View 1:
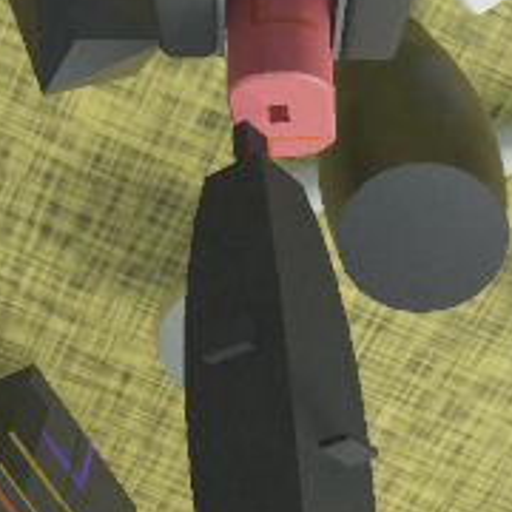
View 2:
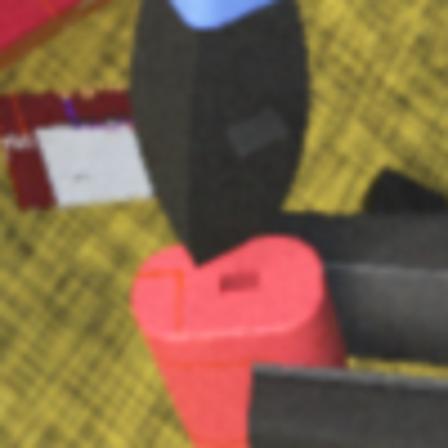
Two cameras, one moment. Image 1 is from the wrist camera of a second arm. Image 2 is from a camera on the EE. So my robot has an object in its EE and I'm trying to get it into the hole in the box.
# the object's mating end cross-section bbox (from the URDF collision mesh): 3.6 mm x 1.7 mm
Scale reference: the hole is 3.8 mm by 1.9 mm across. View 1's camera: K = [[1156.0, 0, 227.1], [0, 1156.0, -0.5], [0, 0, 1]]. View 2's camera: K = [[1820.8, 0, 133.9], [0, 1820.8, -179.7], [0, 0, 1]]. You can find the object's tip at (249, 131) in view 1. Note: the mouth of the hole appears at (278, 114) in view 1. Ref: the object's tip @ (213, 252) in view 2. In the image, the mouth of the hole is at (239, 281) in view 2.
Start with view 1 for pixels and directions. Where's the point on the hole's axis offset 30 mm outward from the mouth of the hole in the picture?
(286, 456)
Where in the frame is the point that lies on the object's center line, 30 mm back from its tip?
(279, 444)
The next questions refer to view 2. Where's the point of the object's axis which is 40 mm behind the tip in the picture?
(222, 20)
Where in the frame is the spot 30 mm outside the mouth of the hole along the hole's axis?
(173, 93)
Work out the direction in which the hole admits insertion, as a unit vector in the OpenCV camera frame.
[0.22, 0.68, 0.70]
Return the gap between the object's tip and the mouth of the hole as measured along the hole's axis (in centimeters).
0.05 cm
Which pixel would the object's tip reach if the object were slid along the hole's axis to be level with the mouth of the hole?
(214, 254)
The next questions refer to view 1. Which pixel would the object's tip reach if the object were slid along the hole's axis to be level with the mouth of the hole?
(249, 126)
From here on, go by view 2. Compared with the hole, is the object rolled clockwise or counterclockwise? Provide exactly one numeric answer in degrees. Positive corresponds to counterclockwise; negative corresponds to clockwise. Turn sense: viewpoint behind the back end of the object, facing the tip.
28
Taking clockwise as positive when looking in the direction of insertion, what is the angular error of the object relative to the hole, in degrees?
-28°
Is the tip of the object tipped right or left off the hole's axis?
left
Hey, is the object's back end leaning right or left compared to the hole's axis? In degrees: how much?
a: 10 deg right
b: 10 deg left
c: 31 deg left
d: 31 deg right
a
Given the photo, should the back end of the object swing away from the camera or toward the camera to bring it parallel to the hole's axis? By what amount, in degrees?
away, 9 deg
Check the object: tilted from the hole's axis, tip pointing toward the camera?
no
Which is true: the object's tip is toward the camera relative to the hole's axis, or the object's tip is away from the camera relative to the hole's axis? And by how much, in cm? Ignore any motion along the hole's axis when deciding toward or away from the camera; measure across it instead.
away, 0.35 cm
